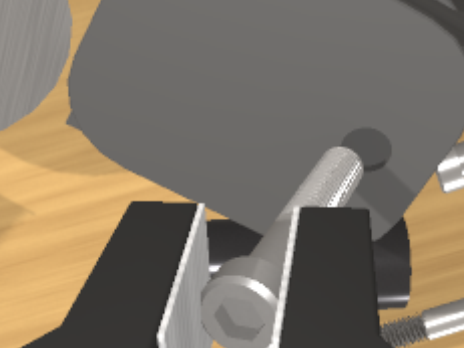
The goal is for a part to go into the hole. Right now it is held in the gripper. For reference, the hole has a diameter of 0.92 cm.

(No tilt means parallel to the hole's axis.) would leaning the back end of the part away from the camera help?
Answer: yes
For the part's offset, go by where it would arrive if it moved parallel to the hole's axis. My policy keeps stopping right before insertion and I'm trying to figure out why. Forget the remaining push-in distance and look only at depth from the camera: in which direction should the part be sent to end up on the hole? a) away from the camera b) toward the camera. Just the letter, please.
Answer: b
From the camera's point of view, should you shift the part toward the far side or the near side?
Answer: The near side
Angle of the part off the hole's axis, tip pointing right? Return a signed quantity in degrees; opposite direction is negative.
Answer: 14
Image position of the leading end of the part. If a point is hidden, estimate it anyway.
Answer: [342, 166]
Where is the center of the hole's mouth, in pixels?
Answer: [366, 150]
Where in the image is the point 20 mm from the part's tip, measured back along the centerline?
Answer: [307, 218]
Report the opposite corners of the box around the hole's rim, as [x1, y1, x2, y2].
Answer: [340, 127, 391, 171]
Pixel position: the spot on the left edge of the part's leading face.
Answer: [321, 162]
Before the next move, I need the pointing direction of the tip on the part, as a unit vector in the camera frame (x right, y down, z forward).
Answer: [0.24, -0.39, 0.89]
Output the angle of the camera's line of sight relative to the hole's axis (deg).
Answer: 31
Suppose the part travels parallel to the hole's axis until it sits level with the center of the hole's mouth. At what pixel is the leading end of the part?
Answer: [343, 155]
